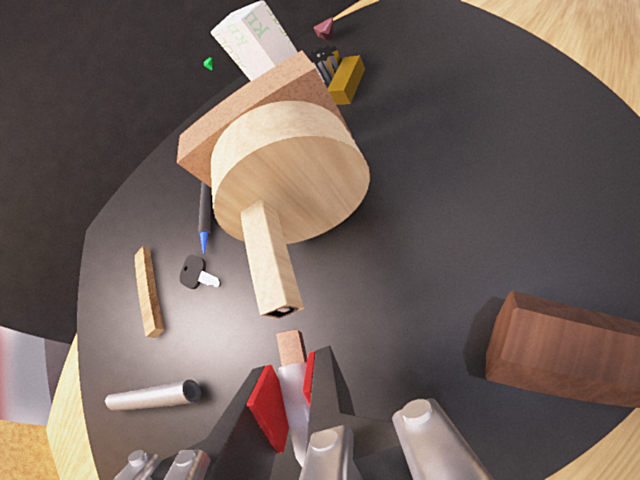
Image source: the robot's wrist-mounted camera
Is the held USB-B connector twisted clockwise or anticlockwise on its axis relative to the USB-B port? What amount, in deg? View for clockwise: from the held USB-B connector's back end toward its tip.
Clockwise, 13°

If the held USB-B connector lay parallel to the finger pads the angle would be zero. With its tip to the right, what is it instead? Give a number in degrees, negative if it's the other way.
4

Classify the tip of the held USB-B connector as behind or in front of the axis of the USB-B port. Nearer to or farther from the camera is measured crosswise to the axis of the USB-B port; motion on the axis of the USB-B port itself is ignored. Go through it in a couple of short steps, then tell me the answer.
Tip at (289, 333), USB-B port at (282, 311)
Gap along the axis ≈ 7.1 mm
Pushed straight in, it lands at (284, 314)
Its miss has a component of 2.9 px away from the viewer
Scale that way ≈ 0.79 px/mm
Offset = 2.9 / 0.79 = 3.7 mm
Answer: Behind

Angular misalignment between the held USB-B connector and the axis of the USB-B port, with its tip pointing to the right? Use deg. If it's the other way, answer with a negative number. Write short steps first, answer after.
Tip at (289, 333)
30 mm back along its center line: (307, 417)
If it were straight, that would be at (314, 415)
The difference has a component of 7.2 px to the left
At about 3.06 px/mm, that's 7.2 / 3.06 = 2.4 mm
Its back end leans asin(2.4 / 30) = 5° that way, so its tip points to the right
Answer: 5
